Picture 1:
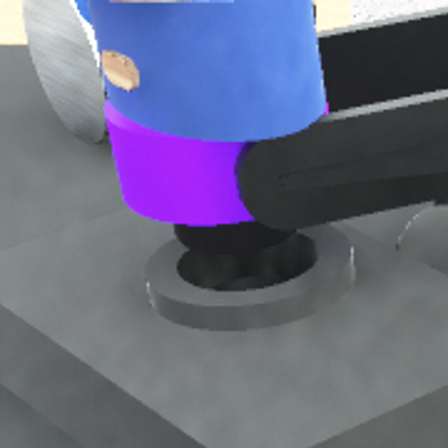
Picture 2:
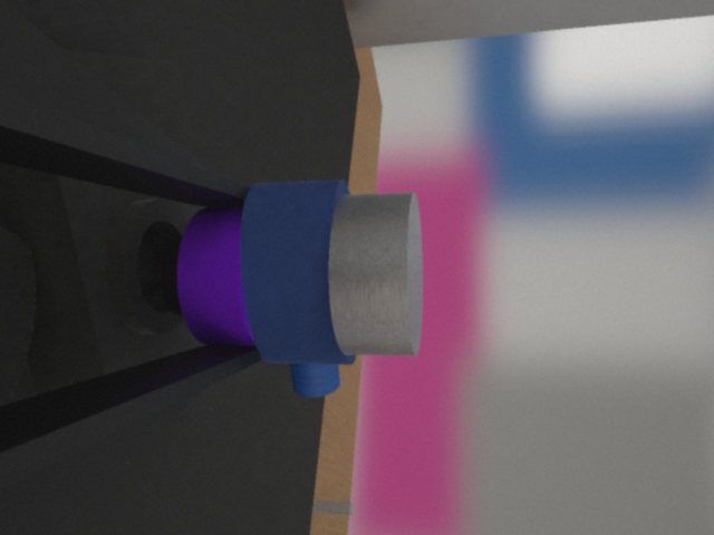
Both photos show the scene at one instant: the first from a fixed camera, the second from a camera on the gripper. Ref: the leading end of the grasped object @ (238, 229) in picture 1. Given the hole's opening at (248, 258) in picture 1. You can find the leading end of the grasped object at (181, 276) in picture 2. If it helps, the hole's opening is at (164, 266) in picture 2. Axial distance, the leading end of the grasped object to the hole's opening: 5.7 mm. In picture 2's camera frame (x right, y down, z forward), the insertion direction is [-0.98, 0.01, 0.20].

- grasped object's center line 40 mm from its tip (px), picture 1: (205, 41)
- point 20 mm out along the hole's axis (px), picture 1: (232, 169)
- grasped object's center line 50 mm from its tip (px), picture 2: (330, 274)
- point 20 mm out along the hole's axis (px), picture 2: (221, 265)
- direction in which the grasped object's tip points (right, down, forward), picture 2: [-0.98, 0.01, 0.20]
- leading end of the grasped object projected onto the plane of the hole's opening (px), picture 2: (165, 276)
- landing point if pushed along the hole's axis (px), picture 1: (243, 253)

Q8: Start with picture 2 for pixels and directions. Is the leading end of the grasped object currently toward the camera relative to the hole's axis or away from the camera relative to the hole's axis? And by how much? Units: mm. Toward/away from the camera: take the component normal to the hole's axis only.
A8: away, 0.4 mm

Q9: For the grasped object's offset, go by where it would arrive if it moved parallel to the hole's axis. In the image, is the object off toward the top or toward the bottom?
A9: Bottom
